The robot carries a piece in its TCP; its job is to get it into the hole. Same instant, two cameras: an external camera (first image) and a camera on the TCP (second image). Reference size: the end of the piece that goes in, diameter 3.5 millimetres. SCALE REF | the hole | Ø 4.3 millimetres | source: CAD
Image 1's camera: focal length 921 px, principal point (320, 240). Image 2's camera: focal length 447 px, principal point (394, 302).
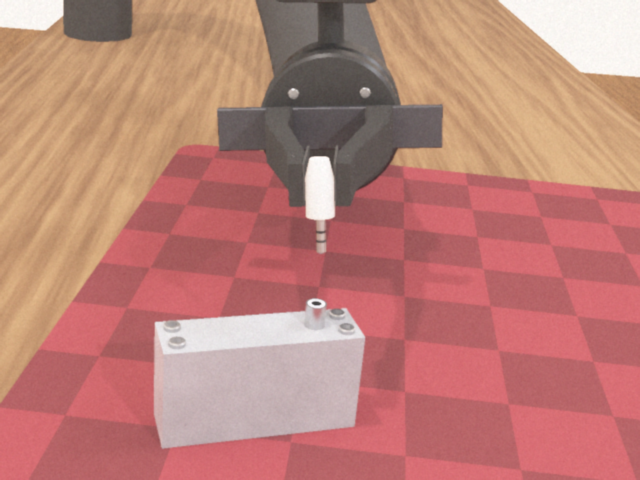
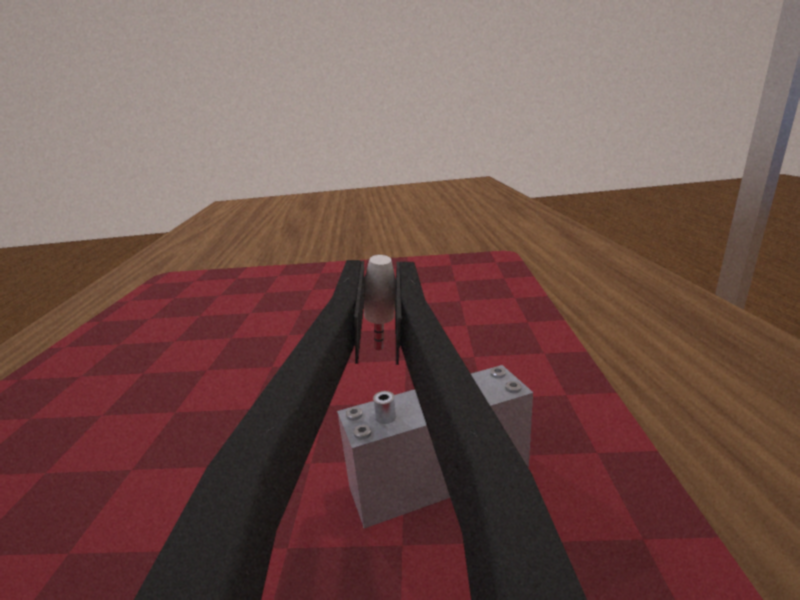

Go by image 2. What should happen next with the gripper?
Tilt the piece's top 6° left and 8° away from the camera, pivoting on its leading end. Then push it straight in.
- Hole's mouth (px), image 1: (316, 303)
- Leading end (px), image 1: (321, 252)
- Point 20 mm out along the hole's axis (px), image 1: (321, 255)
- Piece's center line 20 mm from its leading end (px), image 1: (320, 199)
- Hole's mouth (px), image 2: (383, 397)
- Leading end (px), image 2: (378, 348)
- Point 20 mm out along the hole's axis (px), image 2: (378, 351)
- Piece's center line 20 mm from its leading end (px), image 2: (379, 300)
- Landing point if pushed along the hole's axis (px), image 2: (383, 397)
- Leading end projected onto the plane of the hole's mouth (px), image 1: (316, 303)

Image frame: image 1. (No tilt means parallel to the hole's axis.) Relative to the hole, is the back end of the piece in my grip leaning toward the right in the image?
No

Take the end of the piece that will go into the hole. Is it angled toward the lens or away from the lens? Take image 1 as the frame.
Toward the lens

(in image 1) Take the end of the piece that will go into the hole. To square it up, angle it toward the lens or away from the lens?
Away from the lens
